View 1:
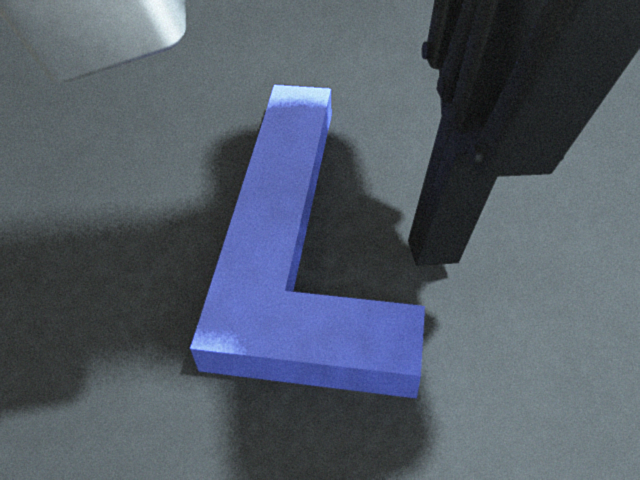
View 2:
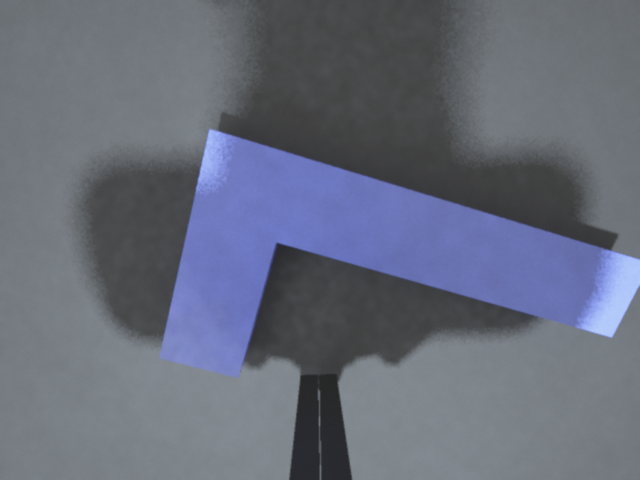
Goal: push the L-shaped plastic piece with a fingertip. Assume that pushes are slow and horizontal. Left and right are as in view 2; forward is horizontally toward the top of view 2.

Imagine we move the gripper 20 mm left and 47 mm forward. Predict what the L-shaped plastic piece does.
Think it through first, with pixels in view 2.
The push goes from [318, 393] to [243, 236].
In view 2, it goes mostly up.
The center of mass is at [367, 250].
The push's line passes left of the center of mass.
Pushing up, left of the center of mass, turns it clockwise.
Answer: It slides, and turns clockwise by about 20° (seen from above).

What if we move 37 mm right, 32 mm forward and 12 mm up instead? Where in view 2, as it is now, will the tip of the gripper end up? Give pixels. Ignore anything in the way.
[471, 307]

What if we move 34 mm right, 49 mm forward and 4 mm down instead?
[440, 229]
